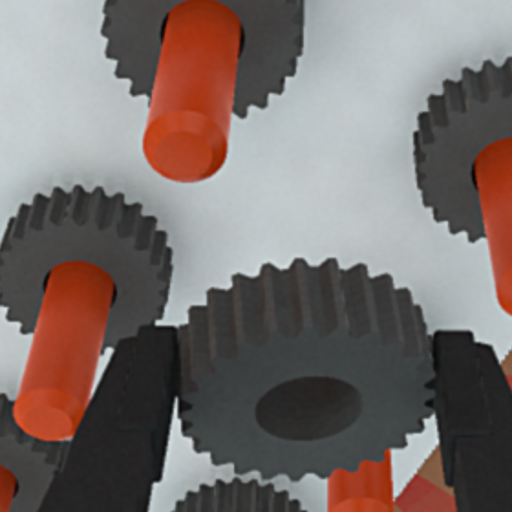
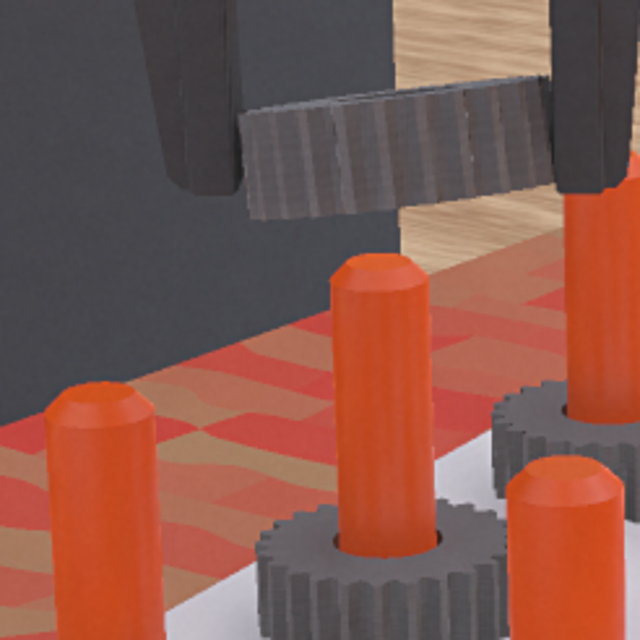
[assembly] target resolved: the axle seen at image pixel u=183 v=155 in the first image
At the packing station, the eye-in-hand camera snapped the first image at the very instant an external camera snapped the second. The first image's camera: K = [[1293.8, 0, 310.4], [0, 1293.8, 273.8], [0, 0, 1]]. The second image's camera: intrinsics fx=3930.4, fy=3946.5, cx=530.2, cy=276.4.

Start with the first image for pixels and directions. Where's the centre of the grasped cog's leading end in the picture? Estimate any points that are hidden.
[300, 341]
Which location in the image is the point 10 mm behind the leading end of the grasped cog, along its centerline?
[308, 405]
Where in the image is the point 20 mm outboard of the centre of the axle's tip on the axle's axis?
[170, 241]
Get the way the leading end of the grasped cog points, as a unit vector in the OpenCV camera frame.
[-0.10, -0.74, 0.66]
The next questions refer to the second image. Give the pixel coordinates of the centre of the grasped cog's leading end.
[406, 198]
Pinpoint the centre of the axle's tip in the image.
[564, 467]
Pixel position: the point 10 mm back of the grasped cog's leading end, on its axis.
[393, 99]
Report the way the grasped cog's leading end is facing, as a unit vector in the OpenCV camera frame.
[0.12, 0.99, 0.08]
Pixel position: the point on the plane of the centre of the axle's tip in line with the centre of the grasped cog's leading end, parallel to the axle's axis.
[413, 428]
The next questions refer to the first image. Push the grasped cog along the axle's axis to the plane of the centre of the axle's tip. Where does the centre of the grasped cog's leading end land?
[303, 230]
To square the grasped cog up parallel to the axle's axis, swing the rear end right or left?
Left
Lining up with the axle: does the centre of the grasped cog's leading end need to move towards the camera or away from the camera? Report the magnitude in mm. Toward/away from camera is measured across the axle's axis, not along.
10.9 mm towards
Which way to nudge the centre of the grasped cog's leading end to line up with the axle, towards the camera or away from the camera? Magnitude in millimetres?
10.9 mm towards
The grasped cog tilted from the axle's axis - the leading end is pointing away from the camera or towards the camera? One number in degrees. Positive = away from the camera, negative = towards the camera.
-10
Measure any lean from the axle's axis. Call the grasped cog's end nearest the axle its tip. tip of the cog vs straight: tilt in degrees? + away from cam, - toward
-10°
